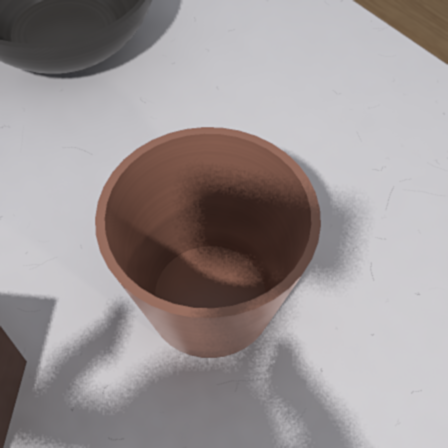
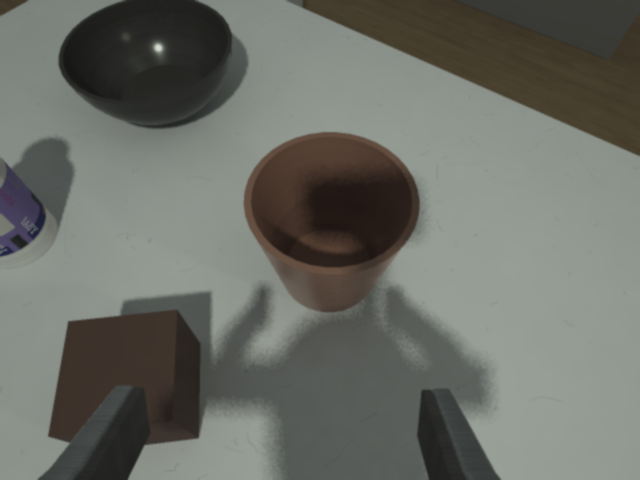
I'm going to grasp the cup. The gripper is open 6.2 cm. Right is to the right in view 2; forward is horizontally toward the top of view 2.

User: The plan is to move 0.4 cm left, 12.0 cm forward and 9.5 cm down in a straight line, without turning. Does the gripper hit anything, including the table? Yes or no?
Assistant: Yes
